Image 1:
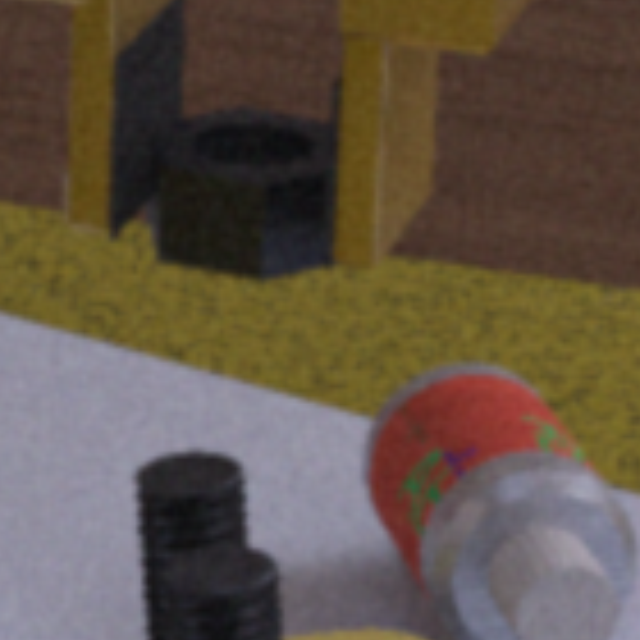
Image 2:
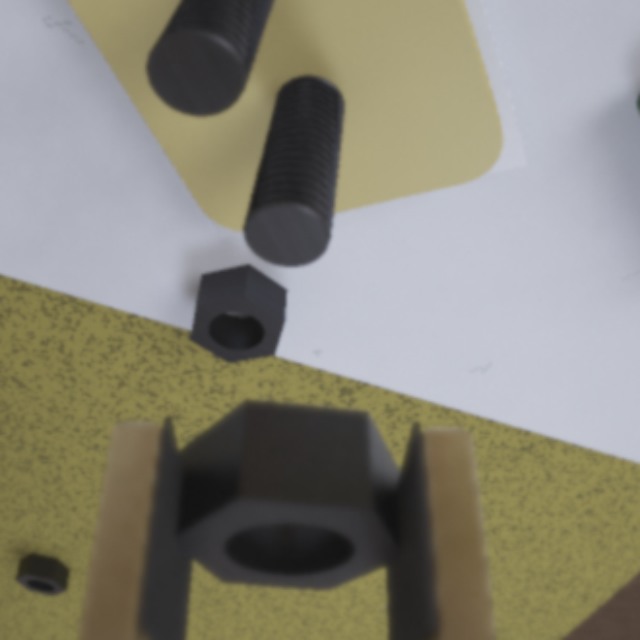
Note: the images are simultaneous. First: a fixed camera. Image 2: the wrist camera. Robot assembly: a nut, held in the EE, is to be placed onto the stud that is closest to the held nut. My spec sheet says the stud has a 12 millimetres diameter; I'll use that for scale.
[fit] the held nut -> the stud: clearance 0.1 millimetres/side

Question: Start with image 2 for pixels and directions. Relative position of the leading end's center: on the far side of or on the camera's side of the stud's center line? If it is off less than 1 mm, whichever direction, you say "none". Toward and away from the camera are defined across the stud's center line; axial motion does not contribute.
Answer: camera's side
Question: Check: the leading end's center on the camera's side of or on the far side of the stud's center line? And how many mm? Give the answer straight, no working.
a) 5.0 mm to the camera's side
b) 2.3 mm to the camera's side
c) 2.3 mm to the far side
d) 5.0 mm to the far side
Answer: b
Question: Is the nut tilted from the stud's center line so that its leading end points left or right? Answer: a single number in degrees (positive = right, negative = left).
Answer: -5.8
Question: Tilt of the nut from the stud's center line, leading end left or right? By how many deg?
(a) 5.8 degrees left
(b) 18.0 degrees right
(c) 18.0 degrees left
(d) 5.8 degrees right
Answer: a
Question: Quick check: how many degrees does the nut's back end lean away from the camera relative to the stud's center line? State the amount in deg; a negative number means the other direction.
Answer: -0.7
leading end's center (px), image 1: (249, 241)
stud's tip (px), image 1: (220, 566)
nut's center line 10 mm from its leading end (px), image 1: (253, 146)
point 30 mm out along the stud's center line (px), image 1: (200, 286)
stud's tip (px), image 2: (286, 237)
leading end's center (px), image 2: (291, 457)
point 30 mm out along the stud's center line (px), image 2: (251, 428)
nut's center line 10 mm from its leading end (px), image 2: (289, 549)
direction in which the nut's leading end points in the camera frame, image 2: [0.03, -0.77, 0.64]
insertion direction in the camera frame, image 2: [0.13, -0.77, 0.63]
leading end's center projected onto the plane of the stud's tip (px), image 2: (322, 230)
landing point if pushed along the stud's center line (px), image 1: (270, 561)
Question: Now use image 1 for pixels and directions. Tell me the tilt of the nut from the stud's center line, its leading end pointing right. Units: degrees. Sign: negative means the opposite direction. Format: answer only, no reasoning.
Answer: -5.6
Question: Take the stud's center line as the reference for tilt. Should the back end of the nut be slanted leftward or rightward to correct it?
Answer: It should be slanted leftward.
